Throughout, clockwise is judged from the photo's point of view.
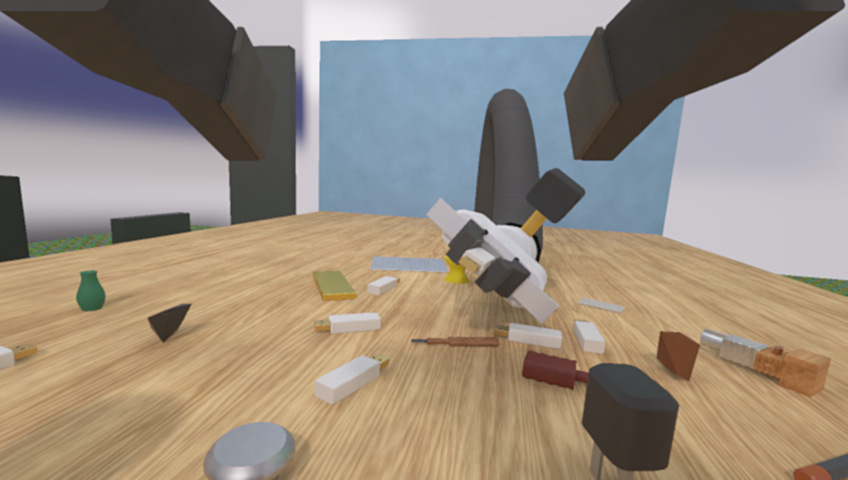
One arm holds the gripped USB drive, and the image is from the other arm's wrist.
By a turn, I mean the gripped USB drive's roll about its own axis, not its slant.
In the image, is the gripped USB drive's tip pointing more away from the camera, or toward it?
Toward
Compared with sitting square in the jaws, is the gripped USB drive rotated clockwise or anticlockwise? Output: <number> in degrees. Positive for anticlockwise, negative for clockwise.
9
